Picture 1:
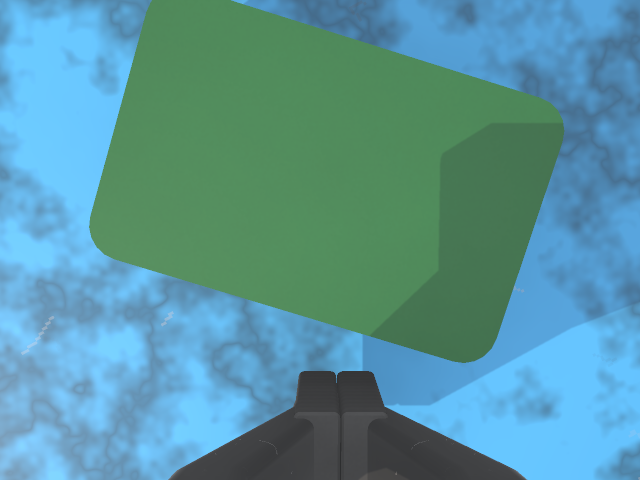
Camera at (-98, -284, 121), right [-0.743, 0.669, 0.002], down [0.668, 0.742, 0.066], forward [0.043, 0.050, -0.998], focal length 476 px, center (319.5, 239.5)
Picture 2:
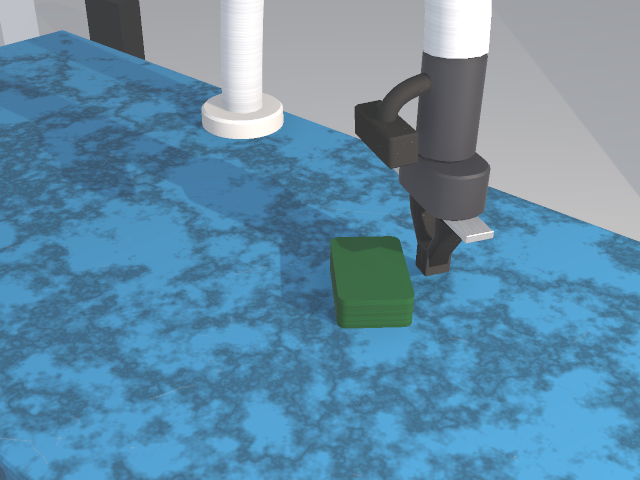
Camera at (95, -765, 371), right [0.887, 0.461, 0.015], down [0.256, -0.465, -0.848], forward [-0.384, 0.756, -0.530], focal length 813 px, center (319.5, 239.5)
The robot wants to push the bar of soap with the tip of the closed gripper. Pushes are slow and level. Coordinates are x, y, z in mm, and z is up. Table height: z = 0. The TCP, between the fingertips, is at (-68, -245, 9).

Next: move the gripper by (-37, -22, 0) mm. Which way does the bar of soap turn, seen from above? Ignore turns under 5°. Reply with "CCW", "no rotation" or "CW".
CCW
